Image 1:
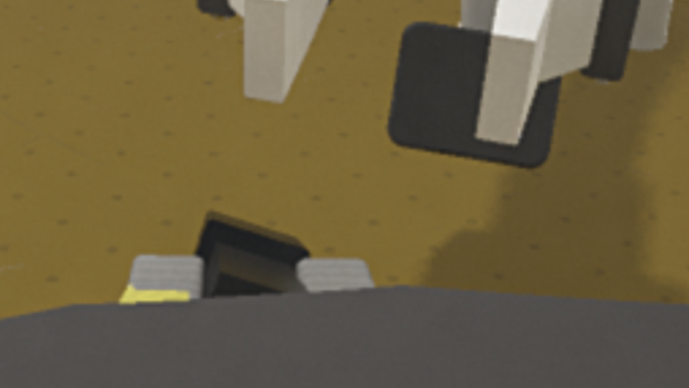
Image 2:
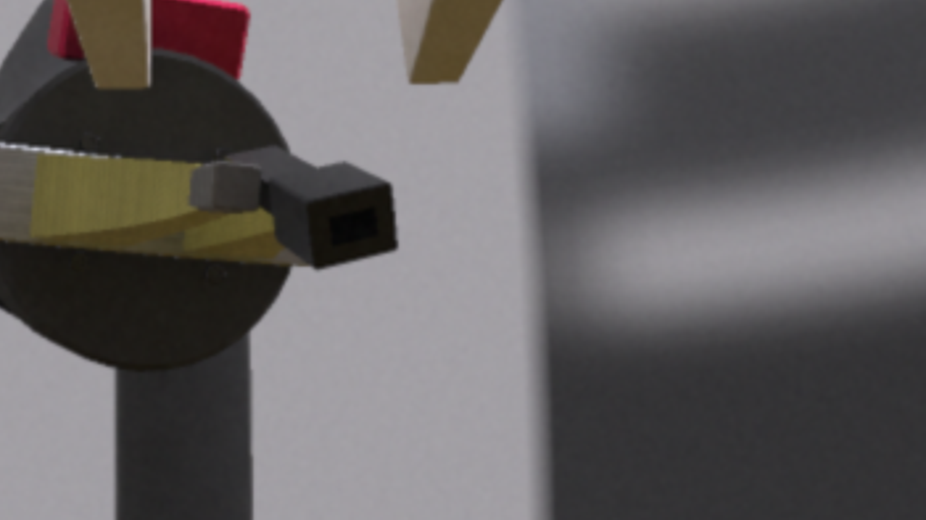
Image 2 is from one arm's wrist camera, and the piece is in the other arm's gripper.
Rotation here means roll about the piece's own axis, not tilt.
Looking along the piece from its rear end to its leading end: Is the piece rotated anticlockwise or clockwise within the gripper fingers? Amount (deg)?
17 deg clockwise
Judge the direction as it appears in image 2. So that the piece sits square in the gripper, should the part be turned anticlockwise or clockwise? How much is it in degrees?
17 deg clockwise
